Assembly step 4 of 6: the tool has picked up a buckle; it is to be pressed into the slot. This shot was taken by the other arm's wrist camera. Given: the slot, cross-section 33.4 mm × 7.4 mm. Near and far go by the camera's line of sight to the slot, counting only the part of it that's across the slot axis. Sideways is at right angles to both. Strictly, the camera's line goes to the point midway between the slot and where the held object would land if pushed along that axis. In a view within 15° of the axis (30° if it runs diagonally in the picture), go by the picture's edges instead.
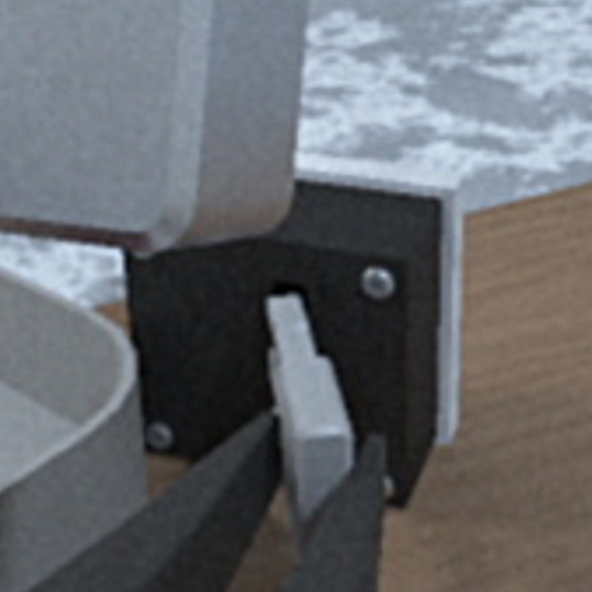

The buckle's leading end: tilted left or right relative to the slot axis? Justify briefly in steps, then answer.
Leading end at (285,359)
30 mm back along its center line: (311,458)
If it were straight, that would be at (227,450)
The difference has a component of 74.6 px right
At about 5.76 px/mm, that's 74.6 / 5.76 = 13.0 mm
Its rear end leans asin(13.0 / 30) = 26° that way, so its leading end points left
So: Left

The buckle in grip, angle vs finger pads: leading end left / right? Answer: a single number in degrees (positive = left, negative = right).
29

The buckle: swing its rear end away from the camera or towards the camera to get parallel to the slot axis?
Away

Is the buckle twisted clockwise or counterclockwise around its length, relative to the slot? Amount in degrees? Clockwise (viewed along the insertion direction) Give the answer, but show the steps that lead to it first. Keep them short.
Across its leading end, its midline runs from (270,361) to (301,358)
Matched to the slot, that would run from (270,361) to (301,358)
So it's rolled about 0°
So: 0°

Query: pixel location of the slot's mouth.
(292,354)

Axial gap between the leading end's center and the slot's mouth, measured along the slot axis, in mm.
6.5 mm

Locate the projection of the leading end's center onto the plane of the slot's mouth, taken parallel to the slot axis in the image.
(296,342)

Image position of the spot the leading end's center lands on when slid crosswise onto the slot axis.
(280,371)
